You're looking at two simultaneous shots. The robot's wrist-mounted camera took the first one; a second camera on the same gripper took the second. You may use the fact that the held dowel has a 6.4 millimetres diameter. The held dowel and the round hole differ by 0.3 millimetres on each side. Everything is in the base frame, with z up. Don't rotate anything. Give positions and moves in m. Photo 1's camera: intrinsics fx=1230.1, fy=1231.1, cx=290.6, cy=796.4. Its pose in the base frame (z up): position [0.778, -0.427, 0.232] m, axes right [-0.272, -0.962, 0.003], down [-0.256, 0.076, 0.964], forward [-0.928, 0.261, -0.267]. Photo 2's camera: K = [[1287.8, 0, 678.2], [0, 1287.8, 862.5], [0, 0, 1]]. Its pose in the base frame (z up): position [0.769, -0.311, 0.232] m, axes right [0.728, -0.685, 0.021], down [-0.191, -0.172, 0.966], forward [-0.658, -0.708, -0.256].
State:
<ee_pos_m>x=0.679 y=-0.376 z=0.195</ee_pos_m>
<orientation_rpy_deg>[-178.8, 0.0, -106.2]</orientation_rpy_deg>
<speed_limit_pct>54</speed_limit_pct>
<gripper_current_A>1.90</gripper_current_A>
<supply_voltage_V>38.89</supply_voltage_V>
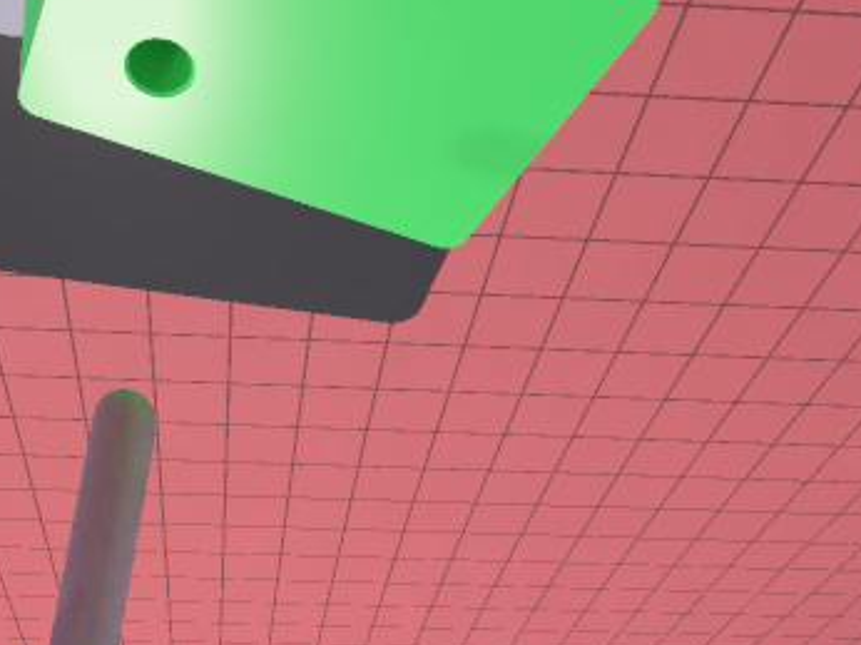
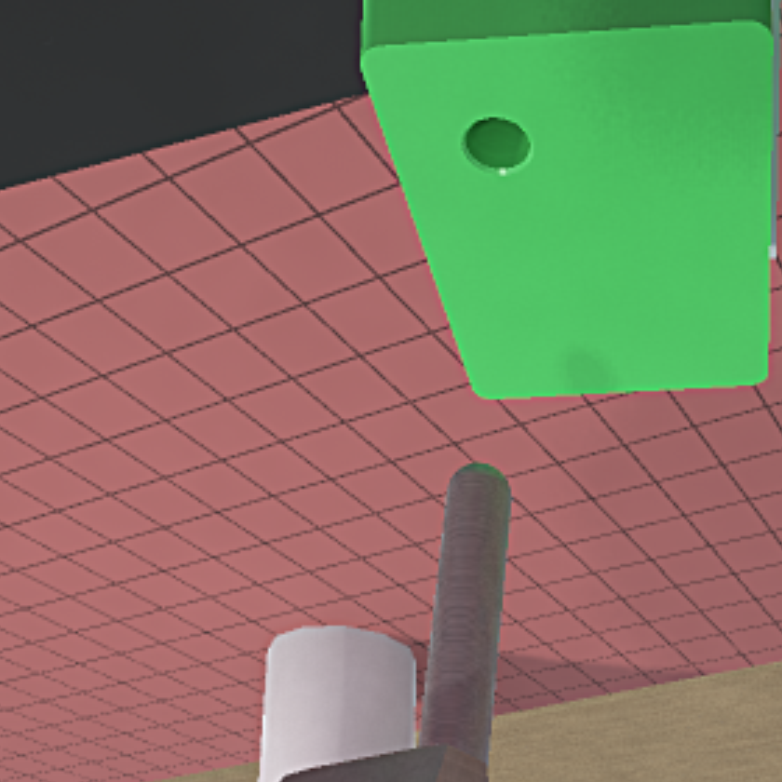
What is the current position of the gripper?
x=0.679 y=-0.376 z=0.195
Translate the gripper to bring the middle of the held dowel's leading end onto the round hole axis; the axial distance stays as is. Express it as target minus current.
x=-0.001 y=-0.002 z=0.000
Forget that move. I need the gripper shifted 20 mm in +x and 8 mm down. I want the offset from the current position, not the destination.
x=0.020 y=0.000 z=-0.008
